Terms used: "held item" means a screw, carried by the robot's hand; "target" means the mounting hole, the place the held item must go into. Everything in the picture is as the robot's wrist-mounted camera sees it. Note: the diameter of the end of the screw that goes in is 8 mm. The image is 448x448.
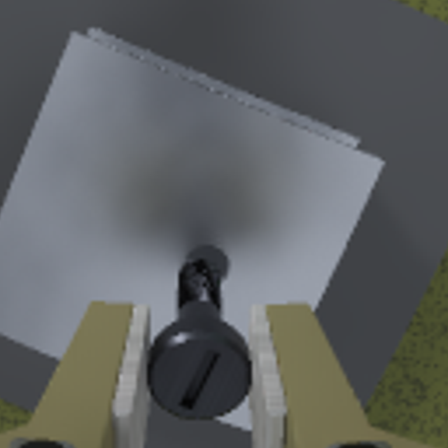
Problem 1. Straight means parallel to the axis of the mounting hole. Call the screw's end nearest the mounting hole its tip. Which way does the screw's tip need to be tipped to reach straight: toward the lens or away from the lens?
Away from the lens, by 2°.

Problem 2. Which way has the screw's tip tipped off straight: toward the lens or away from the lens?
Toward the lens, by 2°.

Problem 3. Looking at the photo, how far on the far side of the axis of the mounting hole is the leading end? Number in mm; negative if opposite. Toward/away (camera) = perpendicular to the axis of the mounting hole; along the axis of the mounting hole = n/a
1.0

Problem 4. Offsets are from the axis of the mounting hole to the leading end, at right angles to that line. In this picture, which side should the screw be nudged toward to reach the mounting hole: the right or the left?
It should be nudged toward the right.

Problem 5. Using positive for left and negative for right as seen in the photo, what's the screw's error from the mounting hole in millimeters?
+1.5 mm
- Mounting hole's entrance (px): [207, 266]
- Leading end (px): [199, 275]
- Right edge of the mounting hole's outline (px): [230, 266]
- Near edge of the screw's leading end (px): [198, 257]
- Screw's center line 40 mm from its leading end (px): [199, 378]
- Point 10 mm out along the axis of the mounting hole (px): [207, 284]
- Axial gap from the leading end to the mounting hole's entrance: 2.4 mm
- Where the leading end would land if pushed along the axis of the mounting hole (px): [199, 271]
